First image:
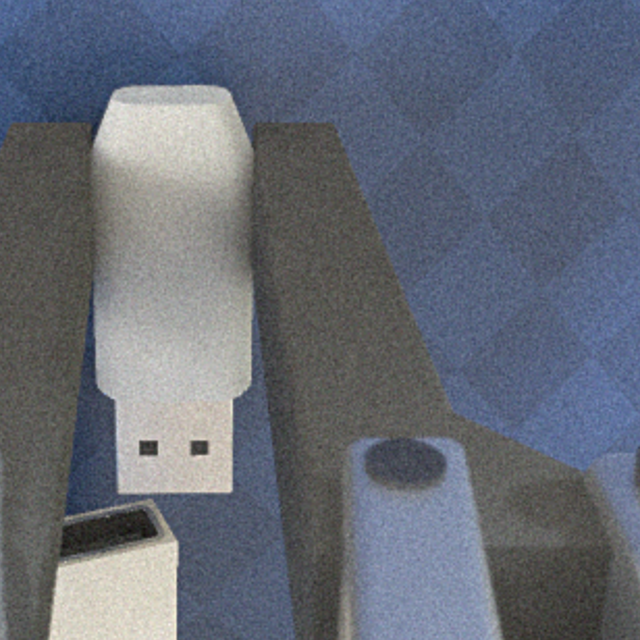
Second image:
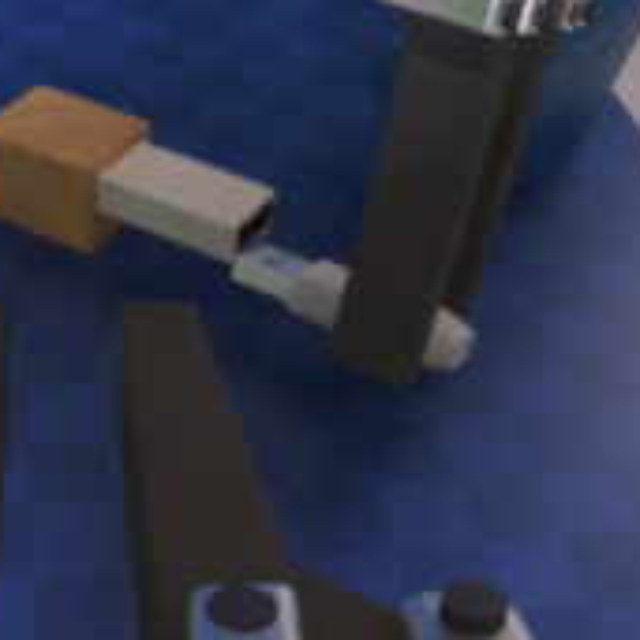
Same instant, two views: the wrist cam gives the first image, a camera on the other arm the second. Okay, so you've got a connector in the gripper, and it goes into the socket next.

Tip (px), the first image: (174, 482)
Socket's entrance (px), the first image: (94, 534)
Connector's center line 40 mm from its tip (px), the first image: (171, 125)
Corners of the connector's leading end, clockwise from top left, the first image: (118, 470), (230, 470), (232, 494), (116, 495)
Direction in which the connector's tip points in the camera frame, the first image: [0.01, 0.92, 0.39]
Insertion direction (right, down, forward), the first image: [0.00, 0.92, 0.40]
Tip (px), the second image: (247, 260)
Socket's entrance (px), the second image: (253, 226)
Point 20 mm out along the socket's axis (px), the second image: (348, 264)
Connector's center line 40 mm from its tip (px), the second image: (447, 344)
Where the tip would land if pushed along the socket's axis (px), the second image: (229, 252)
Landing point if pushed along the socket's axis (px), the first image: (174, 513)
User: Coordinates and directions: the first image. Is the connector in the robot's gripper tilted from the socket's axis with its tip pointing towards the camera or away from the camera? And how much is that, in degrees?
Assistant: 0°
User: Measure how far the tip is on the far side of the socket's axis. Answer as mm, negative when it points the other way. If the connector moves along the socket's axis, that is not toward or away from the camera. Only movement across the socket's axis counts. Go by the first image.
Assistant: 3.4
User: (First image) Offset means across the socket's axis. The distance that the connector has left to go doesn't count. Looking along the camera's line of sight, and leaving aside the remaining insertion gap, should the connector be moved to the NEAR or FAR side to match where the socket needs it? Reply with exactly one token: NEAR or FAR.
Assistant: NEAR
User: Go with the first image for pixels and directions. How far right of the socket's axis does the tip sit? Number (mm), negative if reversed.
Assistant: 8.5
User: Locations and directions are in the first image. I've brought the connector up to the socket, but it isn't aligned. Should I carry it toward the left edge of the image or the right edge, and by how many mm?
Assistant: The left edge, 8.5 mm
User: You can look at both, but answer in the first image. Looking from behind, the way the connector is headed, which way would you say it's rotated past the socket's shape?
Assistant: Clockwise.
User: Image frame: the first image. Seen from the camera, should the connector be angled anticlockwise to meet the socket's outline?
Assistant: Yes
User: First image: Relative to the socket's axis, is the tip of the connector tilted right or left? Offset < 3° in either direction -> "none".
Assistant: none
